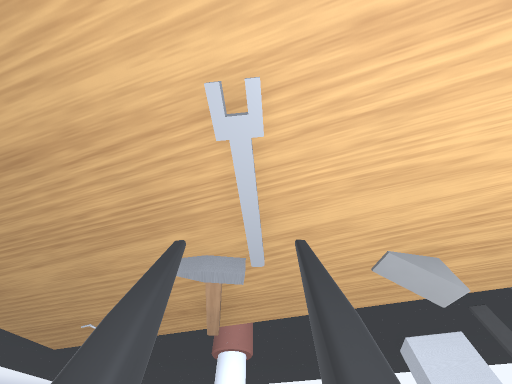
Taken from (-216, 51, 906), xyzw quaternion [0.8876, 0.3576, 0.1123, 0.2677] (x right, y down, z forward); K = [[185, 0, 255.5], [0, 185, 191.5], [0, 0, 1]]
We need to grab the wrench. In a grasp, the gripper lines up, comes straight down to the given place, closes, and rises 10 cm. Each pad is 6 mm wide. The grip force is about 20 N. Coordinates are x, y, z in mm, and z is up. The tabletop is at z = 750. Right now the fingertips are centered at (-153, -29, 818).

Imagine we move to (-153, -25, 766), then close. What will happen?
The fingers miss it, and close on air.
